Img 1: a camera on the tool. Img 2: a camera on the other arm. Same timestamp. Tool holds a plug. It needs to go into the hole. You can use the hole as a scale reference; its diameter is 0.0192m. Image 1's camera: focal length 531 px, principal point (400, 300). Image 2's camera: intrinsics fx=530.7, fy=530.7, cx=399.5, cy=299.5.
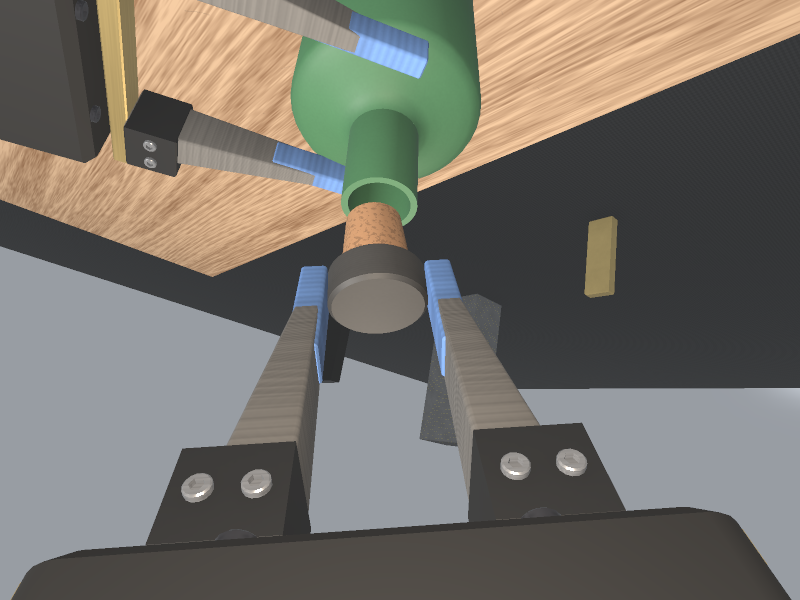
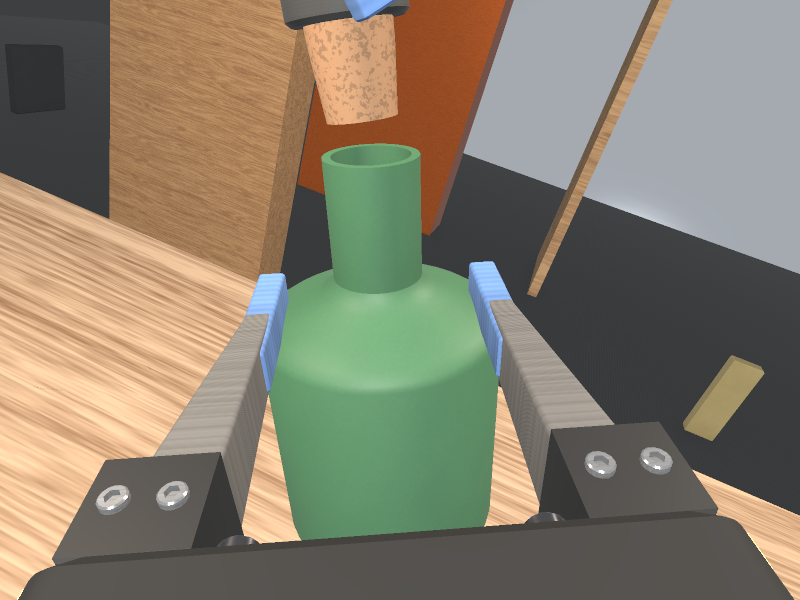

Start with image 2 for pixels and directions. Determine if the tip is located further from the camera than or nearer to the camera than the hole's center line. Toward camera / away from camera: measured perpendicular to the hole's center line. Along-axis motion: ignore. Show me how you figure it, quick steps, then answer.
Image 2: tip at (362, 118), hole at (370, 154)
Image 1: tip at (373, 222), hole at (379, 205)
Let g be the gap along the axis, d the offset away from image 2's camera, and s the offset to the right in image 2
s ≈ -1.5 mm
In image 2 it looks 8.0 mm out along the axis: 0.97 g + 0.23 d = 8.0
In image 1 it looks -1.2 mm across the axis (right is positive): 0.96 d - 0.26 s = -1.2
Solving: g = 8.6 mm, d = -1.7 mm
Final answer: nearer

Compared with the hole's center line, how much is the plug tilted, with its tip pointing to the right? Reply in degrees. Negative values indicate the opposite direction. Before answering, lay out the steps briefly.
Tip at (362, 118)
20 mm back along its center line: (347, 18)
If it were straight, that would be at (355, 17)
The difference has a component of 8.3 px to the left
At about 4.82 px/mm, that's 8.3 / 4.82 = 1.7 mm
Its rear end leans asin(1.7 / 20) = 5° that way, so its tip points to the right
Final answer: 5

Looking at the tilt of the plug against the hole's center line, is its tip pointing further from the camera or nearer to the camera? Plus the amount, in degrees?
nearer, 4°
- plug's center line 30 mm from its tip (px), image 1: (378, 305)
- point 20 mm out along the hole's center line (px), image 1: (375, 257)
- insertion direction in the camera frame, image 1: [0.03, -0.83, 0.55]
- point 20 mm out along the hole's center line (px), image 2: (365, 62)
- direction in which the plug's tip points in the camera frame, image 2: [0.12, 0.90, 0.42]
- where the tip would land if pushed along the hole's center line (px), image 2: (364, 156)
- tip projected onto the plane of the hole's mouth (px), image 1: (375, 201)
